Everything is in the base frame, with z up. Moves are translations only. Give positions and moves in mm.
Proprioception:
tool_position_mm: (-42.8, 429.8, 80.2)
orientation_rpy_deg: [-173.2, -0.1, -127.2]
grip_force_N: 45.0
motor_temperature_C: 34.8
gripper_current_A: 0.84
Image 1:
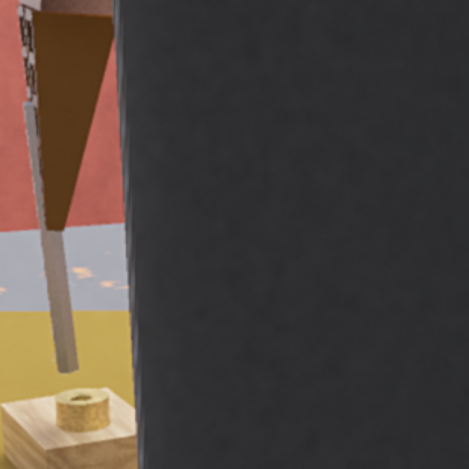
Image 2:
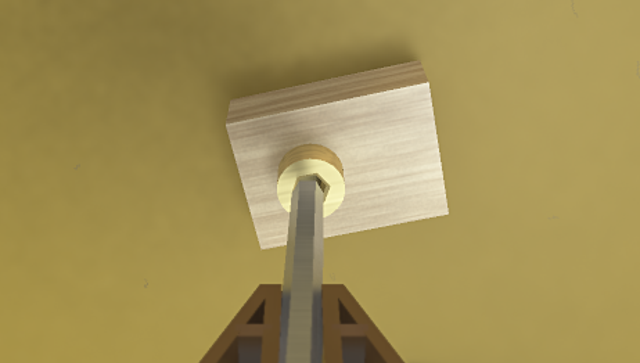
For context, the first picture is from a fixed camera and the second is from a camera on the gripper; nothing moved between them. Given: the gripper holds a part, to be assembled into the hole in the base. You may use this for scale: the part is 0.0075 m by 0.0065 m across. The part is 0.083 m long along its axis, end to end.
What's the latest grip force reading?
45.0 N
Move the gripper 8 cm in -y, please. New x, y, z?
(-42.8, 349.8, 80.2)
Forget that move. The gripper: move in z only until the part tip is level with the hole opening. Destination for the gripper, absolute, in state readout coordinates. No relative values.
(-42.8, 429.8, 71.5)
